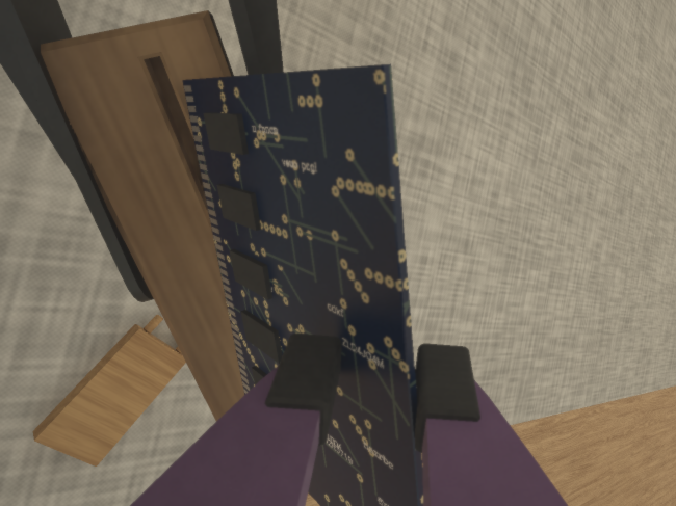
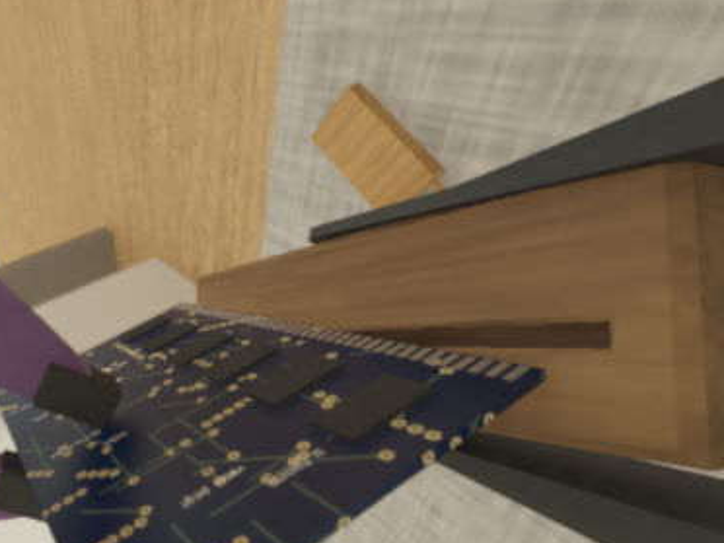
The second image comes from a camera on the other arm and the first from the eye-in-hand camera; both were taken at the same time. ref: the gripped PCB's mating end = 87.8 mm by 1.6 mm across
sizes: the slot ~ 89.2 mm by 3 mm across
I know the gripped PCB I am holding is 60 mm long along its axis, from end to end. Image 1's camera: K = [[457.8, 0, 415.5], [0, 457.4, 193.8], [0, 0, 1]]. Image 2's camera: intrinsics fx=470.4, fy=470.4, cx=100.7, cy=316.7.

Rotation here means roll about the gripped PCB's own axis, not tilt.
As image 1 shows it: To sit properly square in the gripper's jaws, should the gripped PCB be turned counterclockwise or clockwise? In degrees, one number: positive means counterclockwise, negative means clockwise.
-14
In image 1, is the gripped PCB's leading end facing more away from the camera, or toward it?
Away
